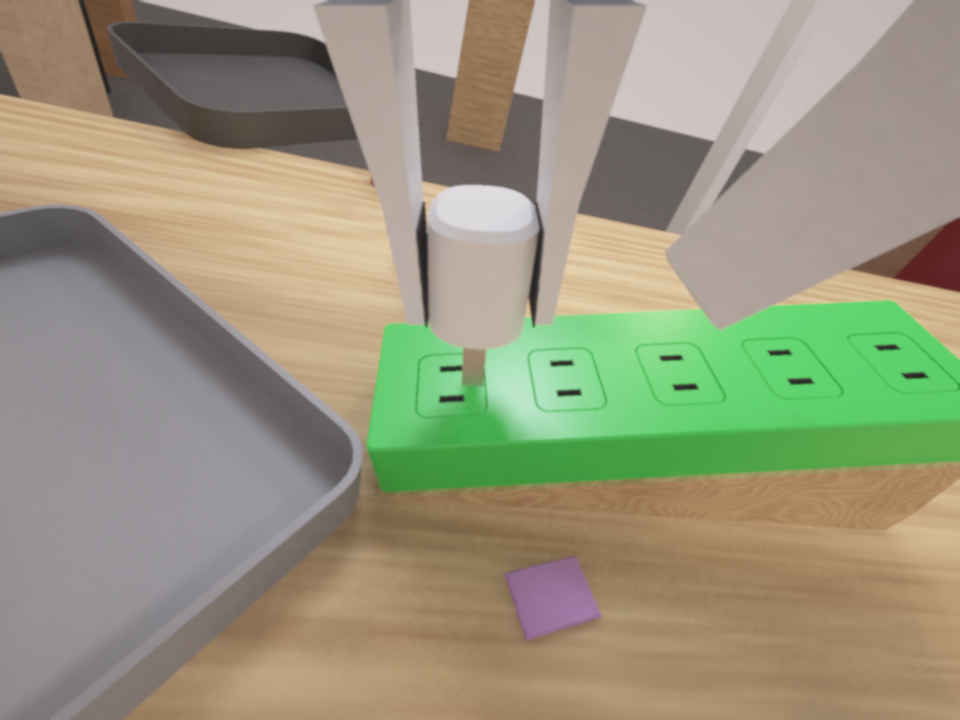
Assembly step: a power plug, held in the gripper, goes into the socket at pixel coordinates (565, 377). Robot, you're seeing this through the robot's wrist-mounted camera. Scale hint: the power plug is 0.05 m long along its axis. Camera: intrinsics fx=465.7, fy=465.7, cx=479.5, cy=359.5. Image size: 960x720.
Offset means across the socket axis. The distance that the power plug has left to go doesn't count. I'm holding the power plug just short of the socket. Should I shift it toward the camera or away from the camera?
I should shift it away from the camera.

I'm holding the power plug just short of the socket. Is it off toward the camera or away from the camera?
It's off toward the camera.

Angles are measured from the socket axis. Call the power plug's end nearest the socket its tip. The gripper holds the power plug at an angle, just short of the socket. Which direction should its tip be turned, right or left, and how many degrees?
Right, 4 degrees

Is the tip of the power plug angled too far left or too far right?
Too far left

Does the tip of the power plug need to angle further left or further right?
Further right

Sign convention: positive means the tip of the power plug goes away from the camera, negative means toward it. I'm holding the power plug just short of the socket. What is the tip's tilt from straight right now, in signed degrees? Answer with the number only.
-5

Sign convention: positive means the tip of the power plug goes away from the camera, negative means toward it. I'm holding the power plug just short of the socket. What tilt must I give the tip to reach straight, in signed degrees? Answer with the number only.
5

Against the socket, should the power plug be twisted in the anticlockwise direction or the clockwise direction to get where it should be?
anticlockwise

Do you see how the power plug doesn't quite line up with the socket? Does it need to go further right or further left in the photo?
It needs to go further right.
